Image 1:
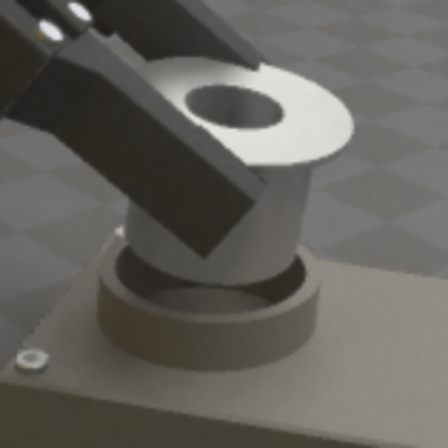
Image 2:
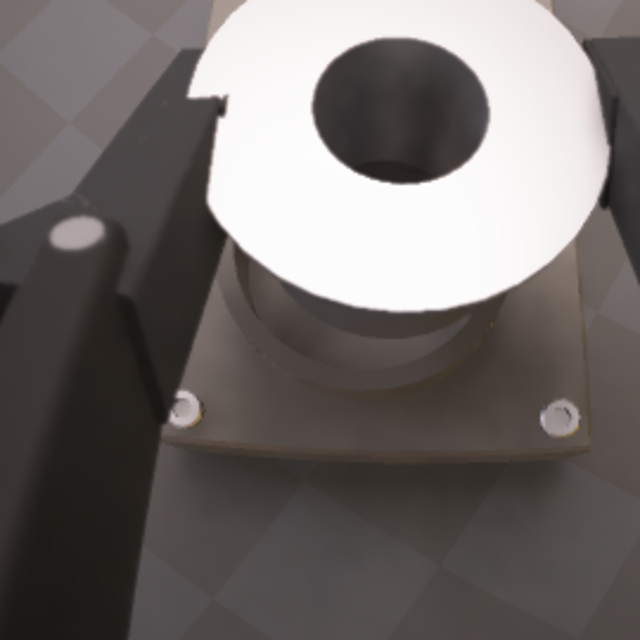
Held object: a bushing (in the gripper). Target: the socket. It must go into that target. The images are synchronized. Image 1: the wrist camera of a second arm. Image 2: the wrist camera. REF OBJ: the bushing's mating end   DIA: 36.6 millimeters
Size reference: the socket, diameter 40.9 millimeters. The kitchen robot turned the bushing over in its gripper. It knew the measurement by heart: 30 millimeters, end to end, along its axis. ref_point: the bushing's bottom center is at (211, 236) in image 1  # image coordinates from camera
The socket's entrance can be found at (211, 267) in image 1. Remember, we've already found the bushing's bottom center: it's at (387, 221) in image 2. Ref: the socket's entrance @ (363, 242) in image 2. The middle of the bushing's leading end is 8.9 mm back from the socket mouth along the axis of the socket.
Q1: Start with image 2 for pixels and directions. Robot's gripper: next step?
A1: Swing the bushing's rear end 3° left and 6° towards the camera, pivoting on its bottom. Shift the bushing 4 mm left. Then push it straight in.
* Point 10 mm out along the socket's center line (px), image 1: (214, 224)
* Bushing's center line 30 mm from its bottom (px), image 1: (234, 107)
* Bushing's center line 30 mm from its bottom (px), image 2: (401, 107)
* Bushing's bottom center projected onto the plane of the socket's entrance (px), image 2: (387, 240)
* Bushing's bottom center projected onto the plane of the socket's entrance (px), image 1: (208, 275)
